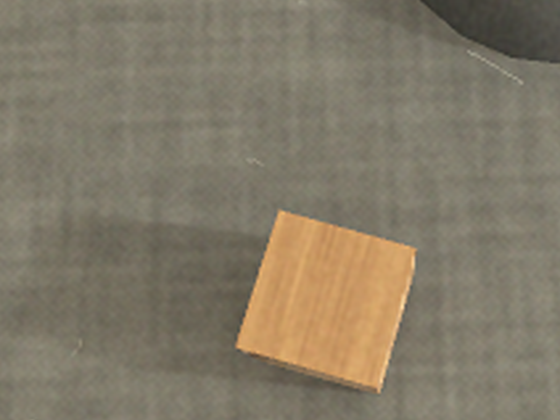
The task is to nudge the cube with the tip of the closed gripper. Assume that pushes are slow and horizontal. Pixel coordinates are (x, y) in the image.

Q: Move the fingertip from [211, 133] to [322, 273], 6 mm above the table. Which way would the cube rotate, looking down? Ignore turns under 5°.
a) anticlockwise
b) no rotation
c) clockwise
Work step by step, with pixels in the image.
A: In the image, it goes mostly down.
The center of mass is at [331, 307]. Projected to the push's height, it's at [333, 311].
The push's line passes right of the center of mass.
Pushing down, right of the center of mass, turns it clockwise.
Answer: c
